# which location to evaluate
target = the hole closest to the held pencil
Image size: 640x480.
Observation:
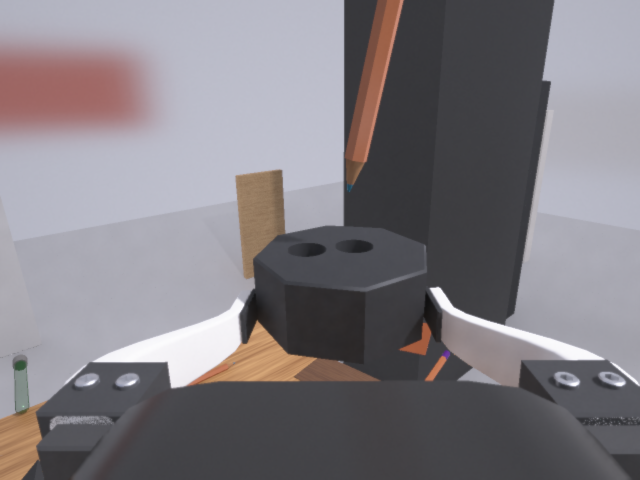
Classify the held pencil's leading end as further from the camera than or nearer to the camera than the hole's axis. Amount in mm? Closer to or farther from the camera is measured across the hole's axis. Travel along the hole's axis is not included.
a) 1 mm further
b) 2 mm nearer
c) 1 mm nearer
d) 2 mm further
d
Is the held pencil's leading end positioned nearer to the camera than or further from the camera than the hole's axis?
Further
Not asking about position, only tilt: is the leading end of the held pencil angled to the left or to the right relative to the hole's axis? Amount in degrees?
Left, 11.8°
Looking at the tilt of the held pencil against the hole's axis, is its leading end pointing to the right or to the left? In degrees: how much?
Left, 11.8°
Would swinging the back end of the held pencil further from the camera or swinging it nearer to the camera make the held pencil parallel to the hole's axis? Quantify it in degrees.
Further, 0.1°
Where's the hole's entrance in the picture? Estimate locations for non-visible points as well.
(354, 246)
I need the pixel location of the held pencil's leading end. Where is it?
(348, 191)
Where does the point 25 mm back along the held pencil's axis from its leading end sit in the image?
(364, 118)
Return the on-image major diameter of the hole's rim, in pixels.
39 px
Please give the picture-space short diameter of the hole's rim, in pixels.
13 px
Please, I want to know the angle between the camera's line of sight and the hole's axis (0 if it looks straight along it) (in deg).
69.8°
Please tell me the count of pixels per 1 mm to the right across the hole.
2.8
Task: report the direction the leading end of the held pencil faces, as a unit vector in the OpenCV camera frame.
[-0.19, 0.92, 0.34]
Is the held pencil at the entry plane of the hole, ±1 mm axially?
No
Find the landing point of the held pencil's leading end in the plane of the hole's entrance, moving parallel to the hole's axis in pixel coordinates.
(348, 244)
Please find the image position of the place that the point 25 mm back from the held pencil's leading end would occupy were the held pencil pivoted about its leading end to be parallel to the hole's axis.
(348, 116)
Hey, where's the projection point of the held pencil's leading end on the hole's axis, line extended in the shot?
(354, 192)
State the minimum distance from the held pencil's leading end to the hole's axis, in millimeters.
3 mm
